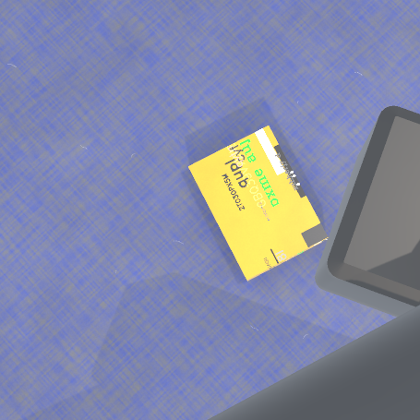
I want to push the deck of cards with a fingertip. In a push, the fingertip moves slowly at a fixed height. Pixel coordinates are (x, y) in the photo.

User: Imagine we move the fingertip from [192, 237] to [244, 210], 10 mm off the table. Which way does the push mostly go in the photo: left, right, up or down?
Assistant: right

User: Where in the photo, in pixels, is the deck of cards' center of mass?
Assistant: [258, 203]

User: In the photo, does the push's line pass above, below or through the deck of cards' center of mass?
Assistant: Through it

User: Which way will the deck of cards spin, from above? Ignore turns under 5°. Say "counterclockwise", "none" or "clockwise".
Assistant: none
